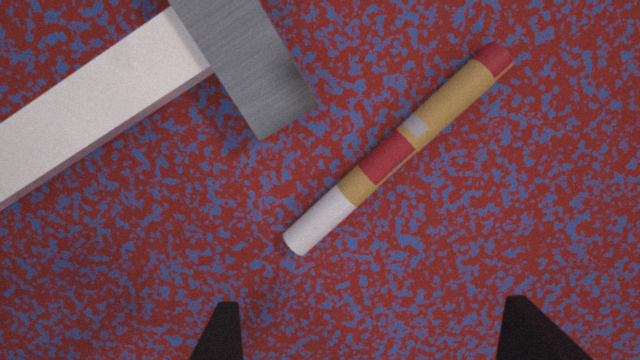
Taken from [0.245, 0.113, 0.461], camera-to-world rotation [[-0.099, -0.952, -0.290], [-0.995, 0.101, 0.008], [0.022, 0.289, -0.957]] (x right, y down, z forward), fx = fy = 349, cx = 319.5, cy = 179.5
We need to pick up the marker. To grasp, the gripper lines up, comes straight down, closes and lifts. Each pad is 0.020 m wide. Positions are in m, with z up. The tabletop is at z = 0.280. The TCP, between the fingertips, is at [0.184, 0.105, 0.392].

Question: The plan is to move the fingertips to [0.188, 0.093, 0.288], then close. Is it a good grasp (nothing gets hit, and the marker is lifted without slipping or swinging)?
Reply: Yes.

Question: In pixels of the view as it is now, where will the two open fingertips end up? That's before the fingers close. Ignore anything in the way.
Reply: [301, 183] and [419, 181]

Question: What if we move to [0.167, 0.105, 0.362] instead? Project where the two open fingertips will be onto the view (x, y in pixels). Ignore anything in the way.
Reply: [267, 312] and [450, 308]

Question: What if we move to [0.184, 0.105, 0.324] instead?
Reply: [272, 221] and [417, 218]

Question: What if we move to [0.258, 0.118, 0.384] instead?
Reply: [119, 7] and [430, 5]

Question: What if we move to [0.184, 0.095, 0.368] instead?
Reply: [289, 276] and [491, 272]
